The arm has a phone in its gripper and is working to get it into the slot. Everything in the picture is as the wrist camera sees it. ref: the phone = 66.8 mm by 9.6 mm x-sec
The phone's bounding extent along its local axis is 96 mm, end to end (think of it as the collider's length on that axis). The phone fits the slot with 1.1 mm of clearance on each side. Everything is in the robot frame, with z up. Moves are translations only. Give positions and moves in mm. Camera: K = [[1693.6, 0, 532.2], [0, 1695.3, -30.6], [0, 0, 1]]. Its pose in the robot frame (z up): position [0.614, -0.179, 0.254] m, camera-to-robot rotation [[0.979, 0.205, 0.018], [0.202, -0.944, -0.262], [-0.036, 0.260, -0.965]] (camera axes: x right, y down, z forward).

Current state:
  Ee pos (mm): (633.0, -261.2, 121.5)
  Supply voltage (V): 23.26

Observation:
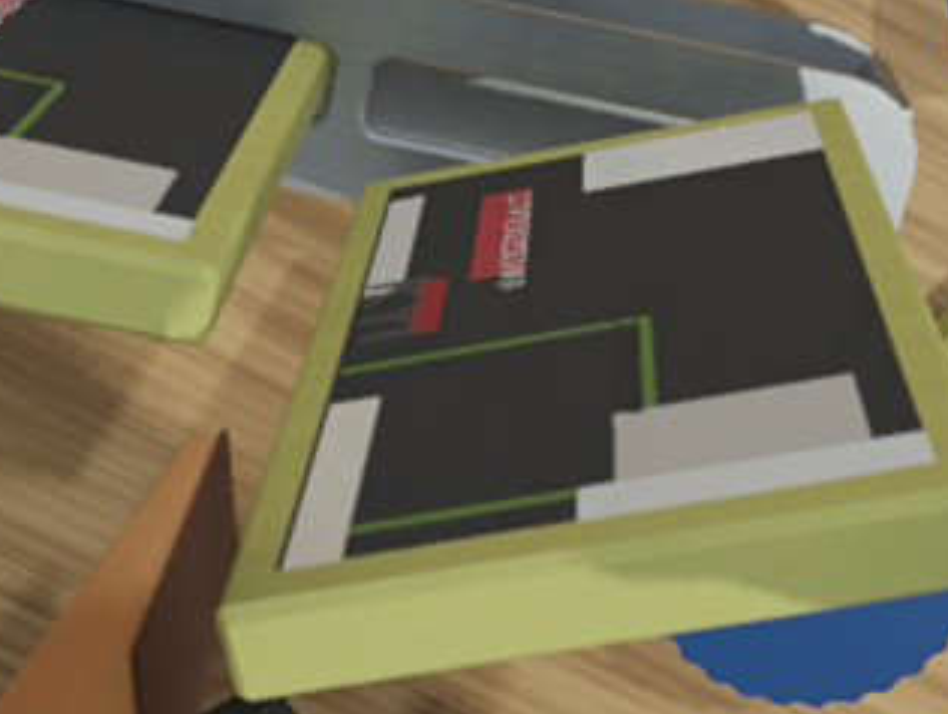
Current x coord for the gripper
633.0
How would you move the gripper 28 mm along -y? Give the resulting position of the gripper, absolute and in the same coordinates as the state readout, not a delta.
(633.0, -289.2, 121.5)
